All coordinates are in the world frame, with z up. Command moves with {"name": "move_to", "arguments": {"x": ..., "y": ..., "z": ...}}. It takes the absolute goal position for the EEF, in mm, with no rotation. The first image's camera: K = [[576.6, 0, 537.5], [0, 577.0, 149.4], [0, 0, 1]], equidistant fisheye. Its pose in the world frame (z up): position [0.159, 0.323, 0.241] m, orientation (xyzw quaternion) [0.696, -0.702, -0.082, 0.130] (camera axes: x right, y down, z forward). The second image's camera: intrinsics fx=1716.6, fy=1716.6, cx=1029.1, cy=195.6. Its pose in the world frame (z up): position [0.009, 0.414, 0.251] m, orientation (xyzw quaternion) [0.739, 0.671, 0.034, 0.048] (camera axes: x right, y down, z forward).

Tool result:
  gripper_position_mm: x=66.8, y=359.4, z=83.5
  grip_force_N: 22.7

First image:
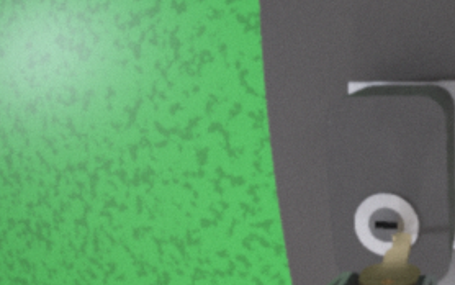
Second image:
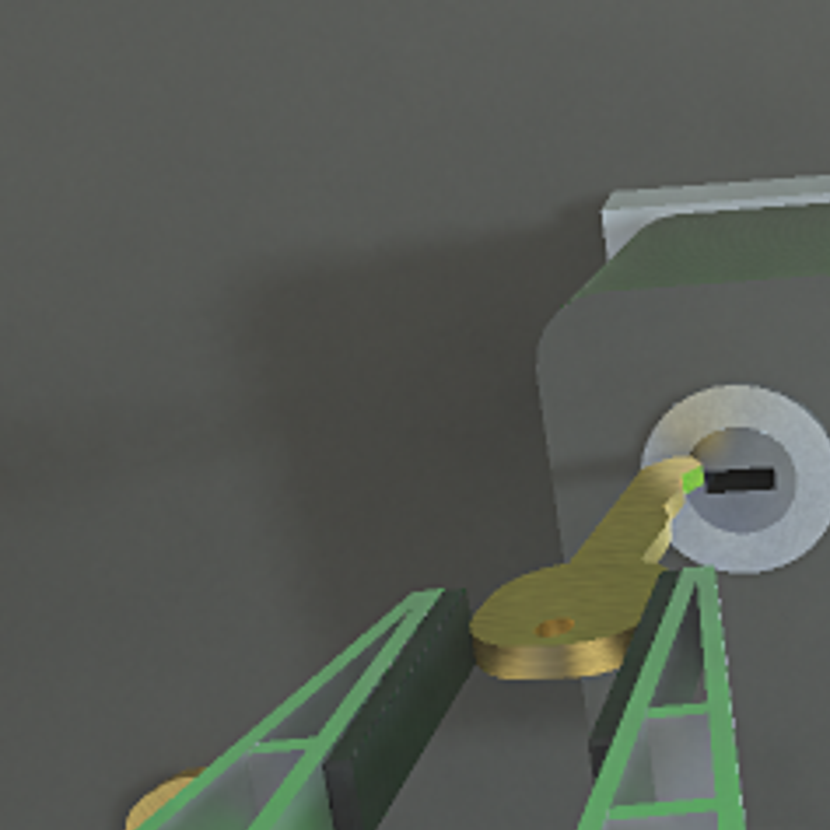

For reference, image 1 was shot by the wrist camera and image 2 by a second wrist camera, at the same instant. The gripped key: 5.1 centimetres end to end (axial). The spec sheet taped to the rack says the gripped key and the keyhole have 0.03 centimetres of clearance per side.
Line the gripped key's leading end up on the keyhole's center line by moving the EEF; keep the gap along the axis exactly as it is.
{"name": "move_to", "arguments": {"x": 70.2, "y": 365.7, "z": 83.2}}
